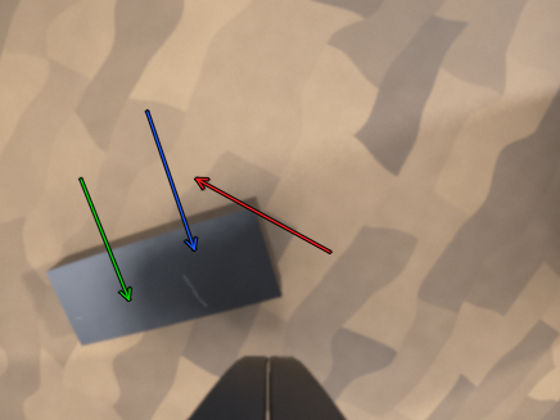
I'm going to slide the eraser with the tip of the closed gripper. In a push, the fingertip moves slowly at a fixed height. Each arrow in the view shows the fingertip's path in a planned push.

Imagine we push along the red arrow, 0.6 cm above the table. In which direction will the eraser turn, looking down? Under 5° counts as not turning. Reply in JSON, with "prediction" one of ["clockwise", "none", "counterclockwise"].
{"prediction": "counterclockwise"}

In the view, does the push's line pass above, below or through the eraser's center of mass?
Above it

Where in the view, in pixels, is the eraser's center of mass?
(162, 275)

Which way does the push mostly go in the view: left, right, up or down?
left

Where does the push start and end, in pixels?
From (330, 252) to (196, 179)
